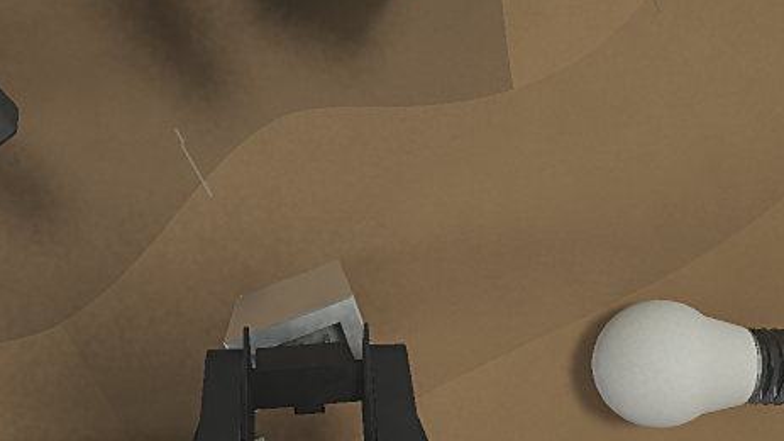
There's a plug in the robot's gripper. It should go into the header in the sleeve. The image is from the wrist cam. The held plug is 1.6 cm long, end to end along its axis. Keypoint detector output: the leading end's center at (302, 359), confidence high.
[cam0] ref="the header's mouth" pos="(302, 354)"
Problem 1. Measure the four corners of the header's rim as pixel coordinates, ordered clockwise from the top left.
(251, 355), (340, 321), (352, 354), (264, 387)

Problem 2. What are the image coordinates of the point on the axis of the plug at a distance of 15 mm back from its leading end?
(307, 384)

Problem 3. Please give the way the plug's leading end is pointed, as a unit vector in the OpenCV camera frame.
[-0.08, -0.21, 0.97]

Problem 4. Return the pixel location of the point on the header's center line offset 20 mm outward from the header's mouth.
(304, 390)

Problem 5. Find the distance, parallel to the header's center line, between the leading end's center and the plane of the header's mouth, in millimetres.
Unclear when looking along the axis: roughly 0 to 10 mm. A side view would settle it.

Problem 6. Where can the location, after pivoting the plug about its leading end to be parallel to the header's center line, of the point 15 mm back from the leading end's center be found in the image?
(304, 386)

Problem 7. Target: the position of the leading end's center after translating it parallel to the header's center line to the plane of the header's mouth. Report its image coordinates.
(302, 356)

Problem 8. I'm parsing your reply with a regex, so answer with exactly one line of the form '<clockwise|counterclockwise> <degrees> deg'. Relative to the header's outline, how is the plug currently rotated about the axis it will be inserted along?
clockwise 16.8 deg

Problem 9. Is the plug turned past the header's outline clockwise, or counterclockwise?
clockwise

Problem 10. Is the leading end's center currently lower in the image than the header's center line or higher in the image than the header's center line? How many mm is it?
Lower, 0.2 mm

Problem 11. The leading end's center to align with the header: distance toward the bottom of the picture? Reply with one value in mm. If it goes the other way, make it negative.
-0.2

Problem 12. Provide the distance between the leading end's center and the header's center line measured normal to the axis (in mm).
0.2 mm
